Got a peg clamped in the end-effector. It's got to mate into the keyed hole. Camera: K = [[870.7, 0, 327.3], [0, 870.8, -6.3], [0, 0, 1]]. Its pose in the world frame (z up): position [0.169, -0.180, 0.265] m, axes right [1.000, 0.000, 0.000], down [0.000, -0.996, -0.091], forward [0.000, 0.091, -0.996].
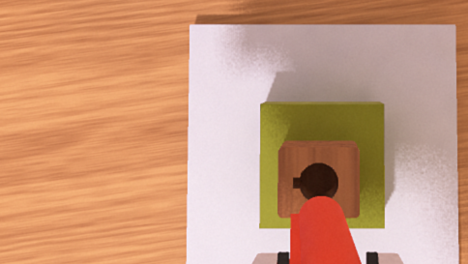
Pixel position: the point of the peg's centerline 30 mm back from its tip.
(327, 249)
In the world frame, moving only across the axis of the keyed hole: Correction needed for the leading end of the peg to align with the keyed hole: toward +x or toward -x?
-x
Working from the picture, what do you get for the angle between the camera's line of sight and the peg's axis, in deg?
10°
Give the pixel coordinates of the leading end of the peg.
(321, 219)
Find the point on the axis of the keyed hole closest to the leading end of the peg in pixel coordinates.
(316, 204)
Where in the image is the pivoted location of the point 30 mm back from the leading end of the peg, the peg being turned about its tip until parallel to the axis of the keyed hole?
(319, 249)
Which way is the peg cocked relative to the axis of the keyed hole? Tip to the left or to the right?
left
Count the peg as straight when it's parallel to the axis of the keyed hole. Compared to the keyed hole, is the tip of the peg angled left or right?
Left.
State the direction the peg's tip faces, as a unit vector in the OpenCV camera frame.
[-0.04, 0.09, 1.00]
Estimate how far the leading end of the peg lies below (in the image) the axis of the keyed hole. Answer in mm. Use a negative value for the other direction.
3.0
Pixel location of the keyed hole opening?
(318, 182)
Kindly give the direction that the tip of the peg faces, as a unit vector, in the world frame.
[-0.04, 0.00, -1.00]
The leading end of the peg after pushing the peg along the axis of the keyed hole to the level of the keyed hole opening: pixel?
(322, 195)
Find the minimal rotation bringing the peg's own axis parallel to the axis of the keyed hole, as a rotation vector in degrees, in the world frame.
[0, -2, 0]
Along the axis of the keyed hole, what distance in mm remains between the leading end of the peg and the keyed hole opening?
Hard to tell from nearly end-on: about 25 to 48 mm. A look from the side would help.
